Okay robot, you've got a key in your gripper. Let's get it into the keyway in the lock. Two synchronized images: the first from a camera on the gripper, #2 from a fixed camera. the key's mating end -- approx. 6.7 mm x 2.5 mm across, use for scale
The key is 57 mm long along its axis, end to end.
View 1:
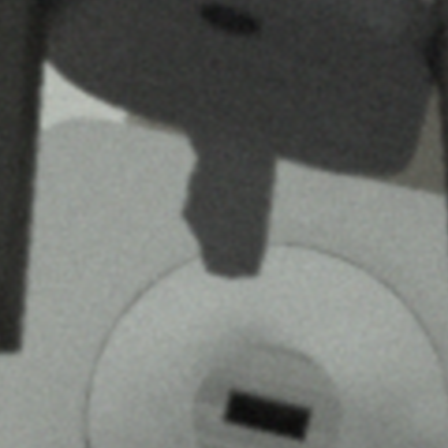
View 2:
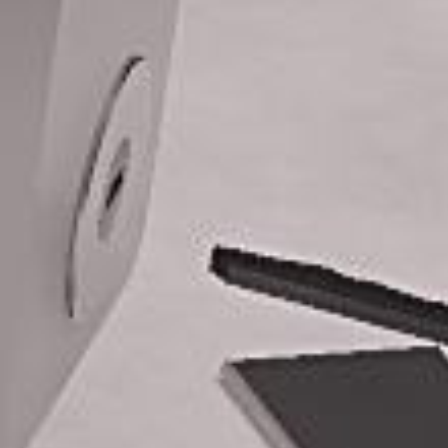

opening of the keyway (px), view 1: (267, 415)
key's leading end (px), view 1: (222, 262)
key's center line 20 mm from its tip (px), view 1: (227, 178)
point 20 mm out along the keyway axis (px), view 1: (257, 346)
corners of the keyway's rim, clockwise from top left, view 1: (230, 388), (313, 408), (304, 443), (221, 422)
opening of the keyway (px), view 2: (113, 189)
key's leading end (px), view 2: (212, 257)
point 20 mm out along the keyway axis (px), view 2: (282, 228)
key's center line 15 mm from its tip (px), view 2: (335, 291)
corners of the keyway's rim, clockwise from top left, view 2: (123, 164), (120, 188), (104, 213), (107, 190)
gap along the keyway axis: 11.6 mm
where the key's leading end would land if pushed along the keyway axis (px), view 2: (116, 234)
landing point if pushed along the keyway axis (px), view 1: (229, 305)

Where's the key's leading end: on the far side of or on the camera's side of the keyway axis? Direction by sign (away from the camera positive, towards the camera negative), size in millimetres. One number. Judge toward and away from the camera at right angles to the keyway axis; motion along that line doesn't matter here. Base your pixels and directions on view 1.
10.2

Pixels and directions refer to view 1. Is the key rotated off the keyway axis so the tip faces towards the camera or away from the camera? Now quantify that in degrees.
2° away

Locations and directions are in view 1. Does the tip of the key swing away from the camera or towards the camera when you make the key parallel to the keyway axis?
towards

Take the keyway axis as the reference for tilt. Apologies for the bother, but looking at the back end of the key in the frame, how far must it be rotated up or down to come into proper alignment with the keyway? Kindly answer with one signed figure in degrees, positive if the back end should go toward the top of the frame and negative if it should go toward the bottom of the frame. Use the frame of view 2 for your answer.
+2°

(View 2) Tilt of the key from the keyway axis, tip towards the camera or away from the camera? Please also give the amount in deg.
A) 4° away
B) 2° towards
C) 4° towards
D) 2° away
A

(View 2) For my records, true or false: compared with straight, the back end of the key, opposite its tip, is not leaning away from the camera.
True
